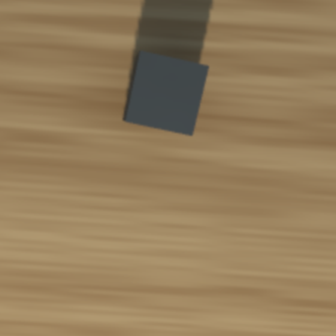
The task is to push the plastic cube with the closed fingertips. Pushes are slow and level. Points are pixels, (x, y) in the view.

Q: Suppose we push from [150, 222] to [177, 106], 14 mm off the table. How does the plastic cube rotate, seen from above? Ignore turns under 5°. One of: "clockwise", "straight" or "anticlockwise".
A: anticlockwise

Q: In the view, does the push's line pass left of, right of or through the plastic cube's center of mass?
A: Right of it

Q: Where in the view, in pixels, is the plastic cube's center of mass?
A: [163, 94]

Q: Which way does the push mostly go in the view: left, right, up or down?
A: up
